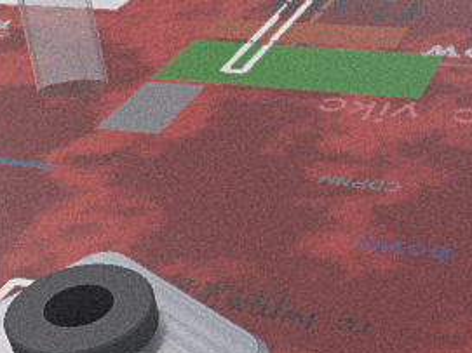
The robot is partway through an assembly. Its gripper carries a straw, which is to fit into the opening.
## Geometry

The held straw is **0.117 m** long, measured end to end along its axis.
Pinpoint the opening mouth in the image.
(78, 305)
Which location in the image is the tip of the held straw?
(73, 89)
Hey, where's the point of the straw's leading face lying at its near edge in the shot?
(74, 80)
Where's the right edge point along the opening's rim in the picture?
(113, 296)
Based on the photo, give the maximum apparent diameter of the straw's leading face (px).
71 px
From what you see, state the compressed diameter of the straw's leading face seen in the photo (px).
18 px
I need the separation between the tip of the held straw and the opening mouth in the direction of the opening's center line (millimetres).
34 mm
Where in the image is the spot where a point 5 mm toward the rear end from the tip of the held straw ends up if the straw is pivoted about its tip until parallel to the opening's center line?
(63, 50)
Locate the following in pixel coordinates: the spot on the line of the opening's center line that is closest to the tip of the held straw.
(11, 95)
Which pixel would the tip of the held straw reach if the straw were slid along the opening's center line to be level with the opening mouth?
(129, 300)
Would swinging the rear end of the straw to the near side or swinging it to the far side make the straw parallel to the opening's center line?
near side
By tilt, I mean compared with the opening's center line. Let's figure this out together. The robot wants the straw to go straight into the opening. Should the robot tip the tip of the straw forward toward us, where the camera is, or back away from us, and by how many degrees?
Back away from us, 34 degrees.
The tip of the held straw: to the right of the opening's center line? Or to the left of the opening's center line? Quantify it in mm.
right, 8 mm
